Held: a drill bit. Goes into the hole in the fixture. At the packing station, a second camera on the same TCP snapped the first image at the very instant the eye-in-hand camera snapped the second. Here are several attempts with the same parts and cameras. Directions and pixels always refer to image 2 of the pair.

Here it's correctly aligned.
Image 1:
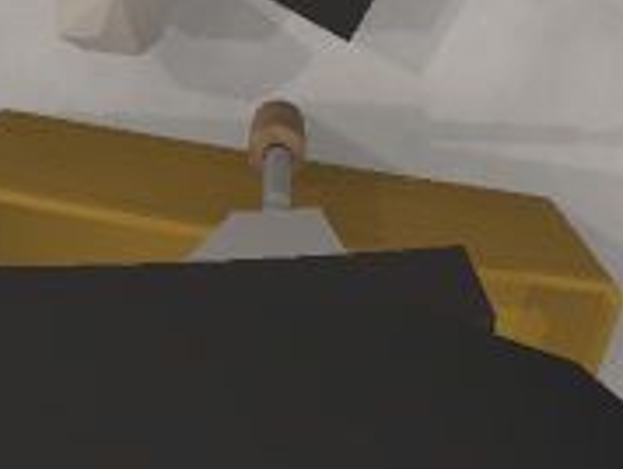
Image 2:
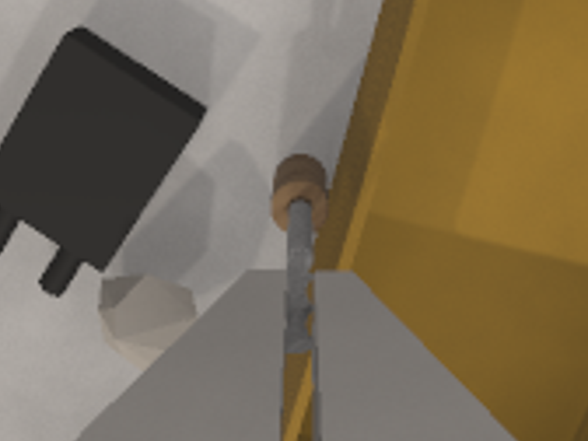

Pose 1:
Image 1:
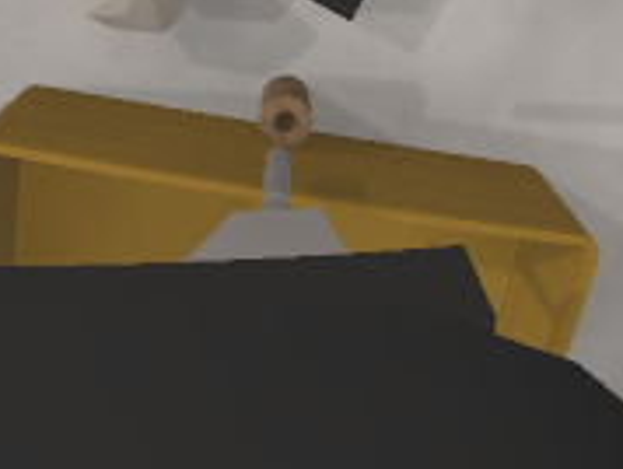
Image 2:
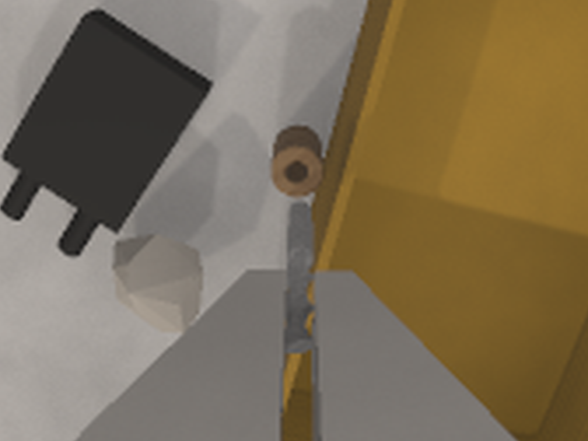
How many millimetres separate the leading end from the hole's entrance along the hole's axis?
Unclear at this size: probably 20 to 43 mm. A closer look would help.

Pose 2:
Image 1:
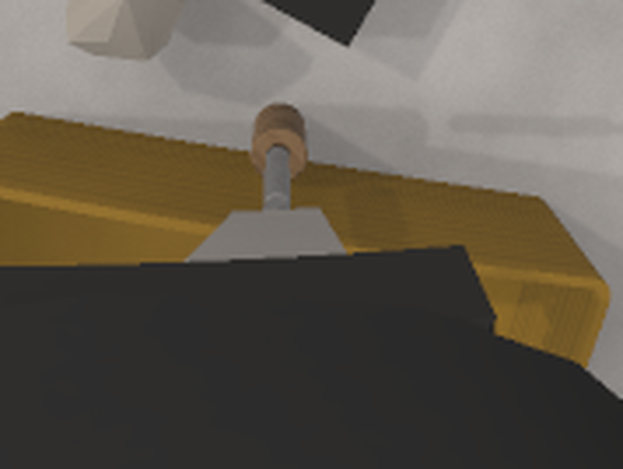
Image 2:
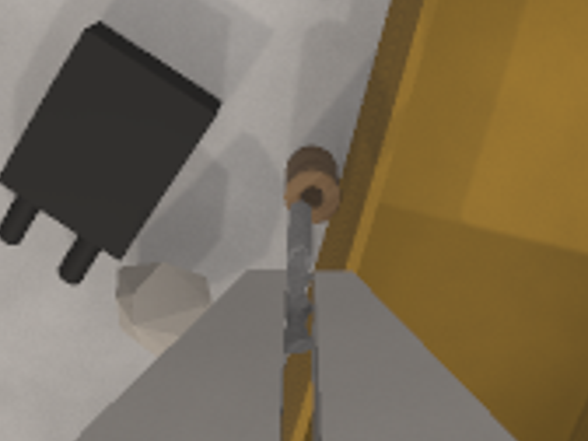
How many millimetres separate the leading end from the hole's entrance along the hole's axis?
Unclear at this size: probably 6 to 27 mm. A closer look would help.
